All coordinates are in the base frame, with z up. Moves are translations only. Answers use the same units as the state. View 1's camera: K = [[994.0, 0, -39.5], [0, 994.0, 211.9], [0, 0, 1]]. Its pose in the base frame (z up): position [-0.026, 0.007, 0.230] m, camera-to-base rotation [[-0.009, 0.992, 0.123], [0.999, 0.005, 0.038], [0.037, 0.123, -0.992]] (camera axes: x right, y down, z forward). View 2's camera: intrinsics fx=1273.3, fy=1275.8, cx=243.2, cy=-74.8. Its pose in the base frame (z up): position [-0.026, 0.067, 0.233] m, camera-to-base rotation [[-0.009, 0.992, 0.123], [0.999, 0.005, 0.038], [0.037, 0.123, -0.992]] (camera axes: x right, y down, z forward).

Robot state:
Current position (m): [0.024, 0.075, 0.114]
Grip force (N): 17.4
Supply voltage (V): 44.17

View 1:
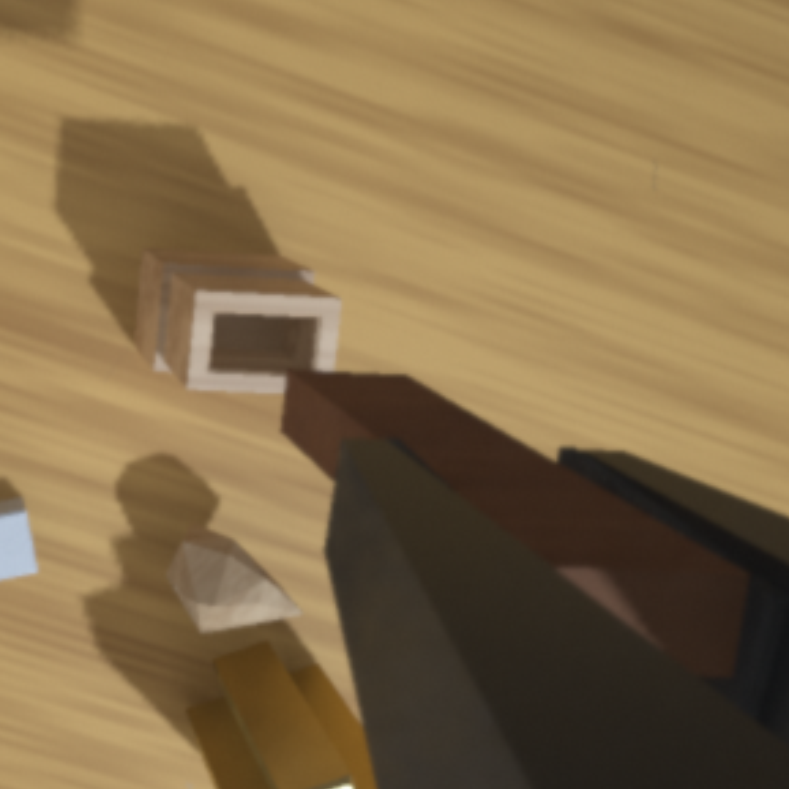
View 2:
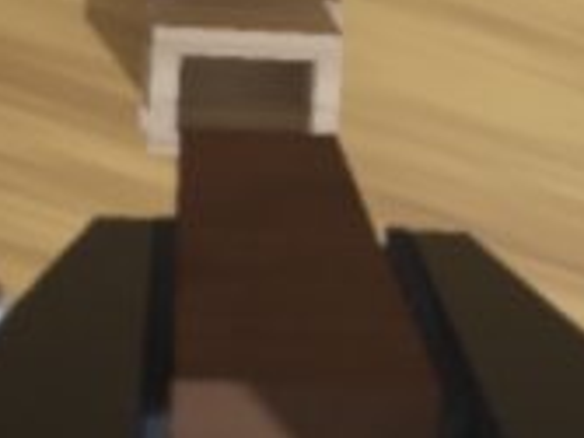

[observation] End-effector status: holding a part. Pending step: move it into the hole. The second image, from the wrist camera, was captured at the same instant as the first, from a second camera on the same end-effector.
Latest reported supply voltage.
44.17 V
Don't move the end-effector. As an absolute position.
[0.024, 0.075, 0.114]
